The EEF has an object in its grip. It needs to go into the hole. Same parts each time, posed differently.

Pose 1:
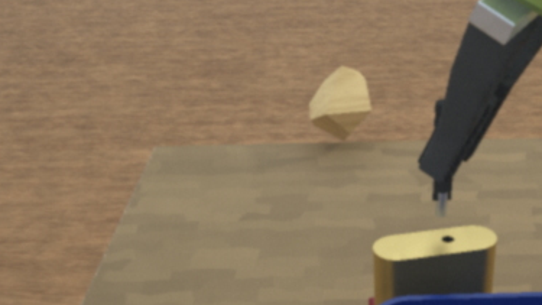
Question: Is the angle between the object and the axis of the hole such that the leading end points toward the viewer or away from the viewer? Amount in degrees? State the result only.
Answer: toward, 5 degrees
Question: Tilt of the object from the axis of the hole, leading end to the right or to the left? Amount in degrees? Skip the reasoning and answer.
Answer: left, 2 degrees
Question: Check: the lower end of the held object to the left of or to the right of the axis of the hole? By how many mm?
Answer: left, 2.9 mm
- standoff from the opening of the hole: 7.5 mm

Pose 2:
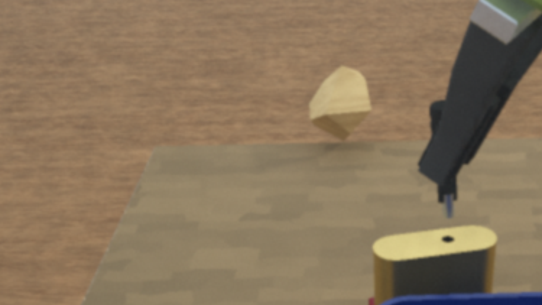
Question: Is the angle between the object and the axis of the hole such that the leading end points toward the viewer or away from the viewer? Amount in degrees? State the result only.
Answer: away, 1 degree
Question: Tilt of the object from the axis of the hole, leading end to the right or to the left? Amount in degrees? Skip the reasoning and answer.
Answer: right, 5 degrees
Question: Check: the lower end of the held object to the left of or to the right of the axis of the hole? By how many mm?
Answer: left, 0.1 mm
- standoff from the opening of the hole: 10.1 mm

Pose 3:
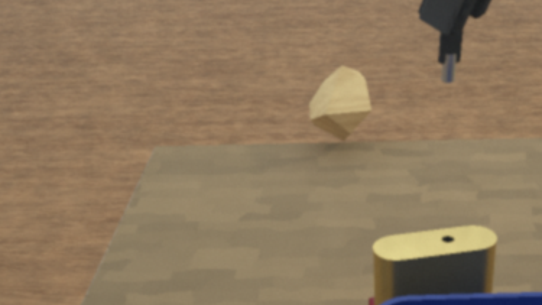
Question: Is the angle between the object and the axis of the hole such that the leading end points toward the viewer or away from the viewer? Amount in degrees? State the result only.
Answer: away, 7 degrees
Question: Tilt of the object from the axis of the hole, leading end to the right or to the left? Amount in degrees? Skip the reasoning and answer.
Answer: left, 2 degrees
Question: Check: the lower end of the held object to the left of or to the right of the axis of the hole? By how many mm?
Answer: left, 2.2 mm
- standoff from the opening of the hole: 60.2 mm

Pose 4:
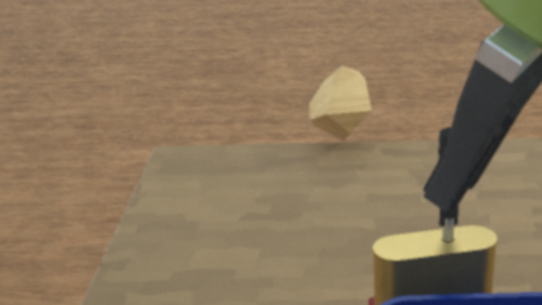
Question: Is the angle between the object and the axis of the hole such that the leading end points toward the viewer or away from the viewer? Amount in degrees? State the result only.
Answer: 0 degrees
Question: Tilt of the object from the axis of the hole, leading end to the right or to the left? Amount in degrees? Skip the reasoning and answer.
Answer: 0 degrees
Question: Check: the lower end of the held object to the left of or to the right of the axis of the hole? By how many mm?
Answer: 0.0 mm
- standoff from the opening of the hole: 0.2 mm

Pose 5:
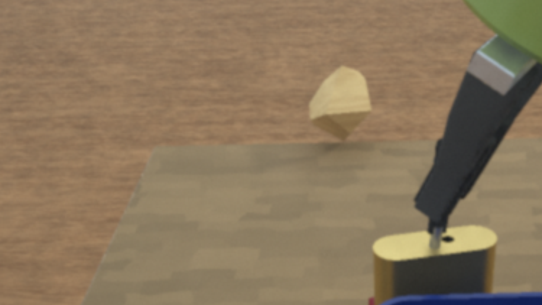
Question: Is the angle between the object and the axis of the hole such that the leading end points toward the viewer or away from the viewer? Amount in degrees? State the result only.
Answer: away, 4 degrees
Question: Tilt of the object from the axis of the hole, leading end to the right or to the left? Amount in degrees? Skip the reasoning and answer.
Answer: left, 5 degrees
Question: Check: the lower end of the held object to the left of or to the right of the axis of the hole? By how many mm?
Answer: left, 4.6 mm
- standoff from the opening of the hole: 0.4 mm

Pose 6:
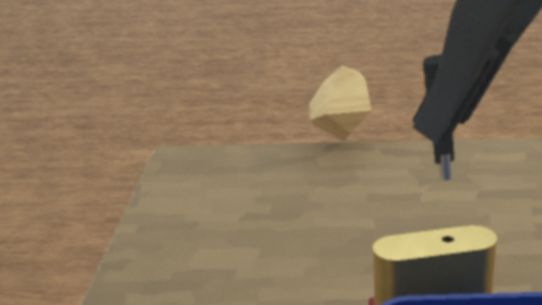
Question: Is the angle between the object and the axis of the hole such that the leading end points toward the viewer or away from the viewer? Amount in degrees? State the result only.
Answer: away, 1 degree
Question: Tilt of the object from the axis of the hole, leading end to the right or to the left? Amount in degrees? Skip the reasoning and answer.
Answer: right, 6 degrees
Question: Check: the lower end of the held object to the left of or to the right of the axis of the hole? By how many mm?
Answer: left, 1.5 mm
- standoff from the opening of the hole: 24.6 mm

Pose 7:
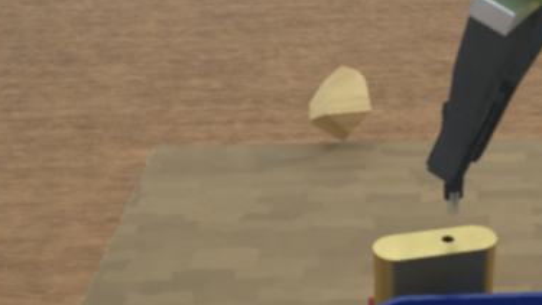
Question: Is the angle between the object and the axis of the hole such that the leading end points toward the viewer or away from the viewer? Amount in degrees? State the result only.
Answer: away, 2 degrees
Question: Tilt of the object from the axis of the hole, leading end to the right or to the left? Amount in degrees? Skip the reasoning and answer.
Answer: right, 1 degree
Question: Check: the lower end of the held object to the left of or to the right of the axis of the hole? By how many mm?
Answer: right, 1.5 mm
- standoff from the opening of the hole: 8.4 mm

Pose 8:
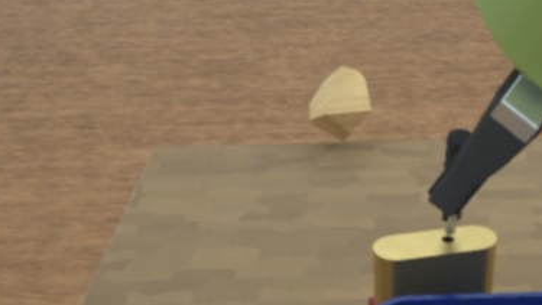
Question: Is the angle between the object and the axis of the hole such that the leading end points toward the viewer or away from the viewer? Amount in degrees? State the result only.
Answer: away, 11 degrees
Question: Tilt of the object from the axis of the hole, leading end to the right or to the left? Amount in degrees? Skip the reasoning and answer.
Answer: left, 3 degrees
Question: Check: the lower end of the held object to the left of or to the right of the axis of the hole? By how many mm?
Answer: right, 0.6 mm
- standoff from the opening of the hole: 2.2 mm
